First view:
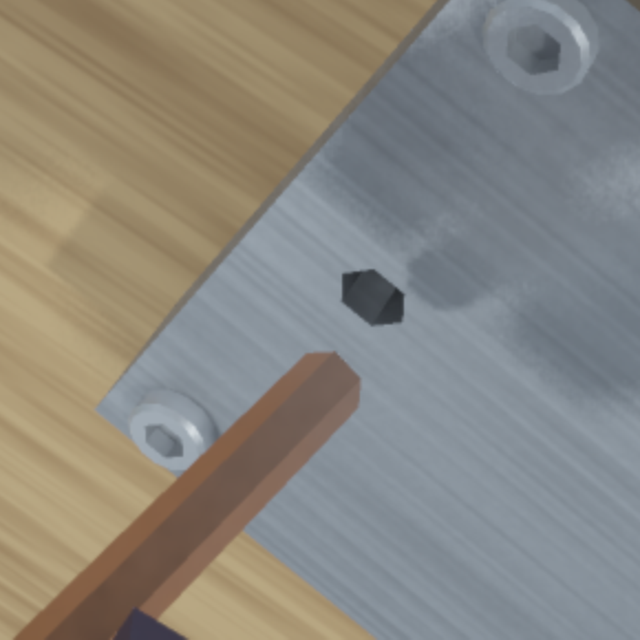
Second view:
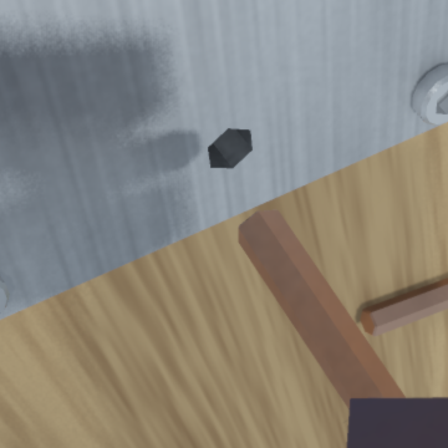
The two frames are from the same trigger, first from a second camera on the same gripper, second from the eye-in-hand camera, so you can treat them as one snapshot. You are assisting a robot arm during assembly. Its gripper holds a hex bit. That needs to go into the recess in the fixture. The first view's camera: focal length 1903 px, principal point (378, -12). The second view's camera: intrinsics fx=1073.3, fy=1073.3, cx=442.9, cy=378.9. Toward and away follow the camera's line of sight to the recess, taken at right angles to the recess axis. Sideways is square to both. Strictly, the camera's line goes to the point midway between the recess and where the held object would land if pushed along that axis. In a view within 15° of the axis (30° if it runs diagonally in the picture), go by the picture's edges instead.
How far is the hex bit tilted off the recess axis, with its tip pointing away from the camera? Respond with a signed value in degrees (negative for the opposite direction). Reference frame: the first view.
2
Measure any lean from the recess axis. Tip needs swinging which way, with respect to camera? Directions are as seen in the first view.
Toward the camera.
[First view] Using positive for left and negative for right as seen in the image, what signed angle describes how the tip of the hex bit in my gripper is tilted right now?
-9°
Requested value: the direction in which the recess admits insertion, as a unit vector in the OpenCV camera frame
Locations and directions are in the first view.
[0.40, -0.50, 0.76]
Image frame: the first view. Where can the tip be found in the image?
(334, 377)
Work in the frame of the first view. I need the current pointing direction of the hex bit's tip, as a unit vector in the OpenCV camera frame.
[0.52, -0.39, 0.76]
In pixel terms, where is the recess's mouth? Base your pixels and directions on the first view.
(372, 297)
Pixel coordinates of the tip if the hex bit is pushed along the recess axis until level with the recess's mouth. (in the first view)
(396, 281)
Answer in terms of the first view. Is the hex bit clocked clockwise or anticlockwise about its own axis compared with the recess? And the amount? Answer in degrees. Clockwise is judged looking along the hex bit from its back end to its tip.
0°
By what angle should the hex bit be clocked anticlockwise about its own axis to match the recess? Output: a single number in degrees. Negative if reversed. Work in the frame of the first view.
0
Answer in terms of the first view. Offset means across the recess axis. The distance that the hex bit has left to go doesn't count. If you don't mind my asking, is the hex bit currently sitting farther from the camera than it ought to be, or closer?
closer
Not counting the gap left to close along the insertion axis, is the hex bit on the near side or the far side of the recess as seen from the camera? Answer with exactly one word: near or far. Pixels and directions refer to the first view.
near
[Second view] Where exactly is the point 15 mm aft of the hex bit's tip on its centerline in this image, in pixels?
(342, 351)
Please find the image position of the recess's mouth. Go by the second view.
(230, 148)
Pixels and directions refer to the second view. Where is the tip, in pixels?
(256, 223)
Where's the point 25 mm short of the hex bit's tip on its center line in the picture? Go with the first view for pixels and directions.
(85, 630)
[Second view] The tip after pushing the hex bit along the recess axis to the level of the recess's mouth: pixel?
(204, 156)
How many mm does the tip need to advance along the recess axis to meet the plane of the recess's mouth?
9.9 mm
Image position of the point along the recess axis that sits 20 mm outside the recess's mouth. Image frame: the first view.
(239, 504)
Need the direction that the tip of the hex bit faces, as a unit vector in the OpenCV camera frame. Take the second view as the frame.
[-0.55, -0.79, 0.27]
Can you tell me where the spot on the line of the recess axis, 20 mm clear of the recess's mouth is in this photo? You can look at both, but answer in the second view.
(340, 287)
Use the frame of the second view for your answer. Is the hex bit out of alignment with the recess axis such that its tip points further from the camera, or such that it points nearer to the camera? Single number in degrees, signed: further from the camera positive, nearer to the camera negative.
-9
